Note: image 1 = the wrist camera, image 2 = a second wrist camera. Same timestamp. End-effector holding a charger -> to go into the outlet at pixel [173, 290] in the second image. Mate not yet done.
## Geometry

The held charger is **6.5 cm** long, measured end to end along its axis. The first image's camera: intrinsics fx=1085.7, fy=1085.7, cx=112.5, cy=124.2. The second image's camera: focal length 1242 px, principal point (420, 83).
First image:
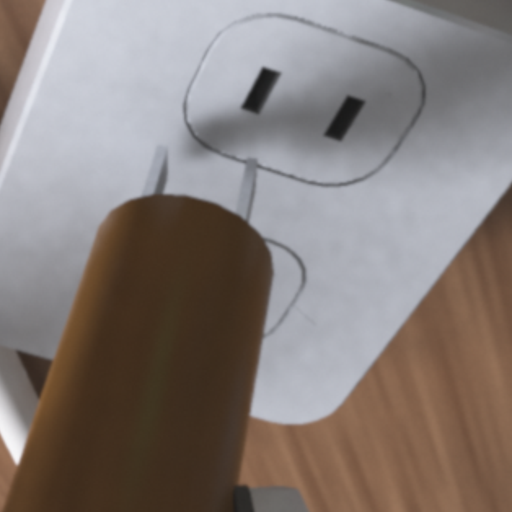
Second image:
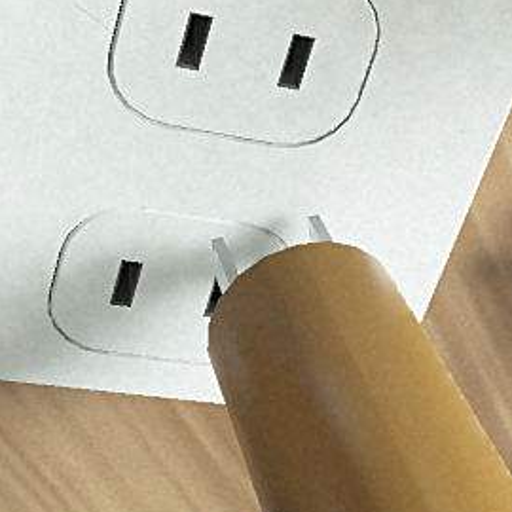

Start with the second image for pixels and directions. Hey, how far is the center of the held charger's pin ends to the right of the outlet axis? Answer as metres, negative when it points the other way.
0.0126
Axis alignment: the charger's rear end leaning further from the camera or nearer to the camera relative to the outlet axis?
nearer
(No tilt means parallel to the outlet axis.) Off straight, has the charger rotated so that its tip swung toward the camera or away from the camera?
Away from the camera
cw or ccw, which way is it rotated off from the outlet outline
ccw
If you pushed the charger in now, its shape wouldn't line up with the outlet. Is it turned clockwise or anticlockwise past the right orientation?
It's turned anticlockwise past it.
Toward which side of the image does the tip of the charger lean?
Left
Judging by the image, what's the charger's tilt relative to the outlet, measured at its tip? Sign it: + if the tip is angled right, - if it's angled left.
-10°
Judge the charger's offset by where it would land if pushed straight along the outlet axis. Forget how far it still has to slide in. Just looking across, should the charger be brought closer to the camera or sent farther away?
farther away
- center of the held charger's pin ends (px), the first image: (206, 166)
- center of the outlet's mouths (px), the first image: (302, 104)
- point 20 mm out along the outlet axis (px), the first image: (314, 199)
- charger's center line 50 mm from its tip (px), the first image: (128, 475)
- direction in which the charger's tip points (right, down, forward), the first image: [0.23, -0.64, 0.73]
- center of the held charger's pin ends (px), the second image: (267, 245)
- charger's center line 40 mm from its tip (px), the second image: (363, 450)
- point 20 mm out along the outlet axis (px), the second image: (177, 397)
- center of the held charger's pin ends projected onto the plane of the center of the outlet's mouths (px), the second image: (264, 227)
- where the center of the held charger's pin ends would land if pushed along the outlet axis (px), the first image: (206, 149)
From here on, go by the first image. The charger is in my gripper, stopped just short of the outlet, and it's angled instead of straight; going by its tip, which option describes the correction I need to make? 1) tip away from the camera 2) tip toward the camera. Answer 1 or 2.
1
